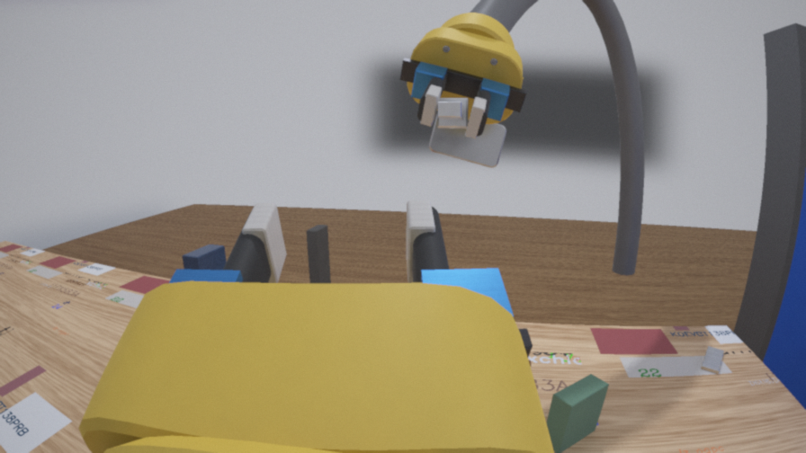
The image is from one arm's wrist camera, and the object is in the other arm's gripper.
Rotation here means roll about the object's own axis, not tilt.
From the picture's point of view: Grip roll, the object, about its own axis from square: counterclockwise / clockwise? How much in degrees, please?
counterclockwise, 15 degrees
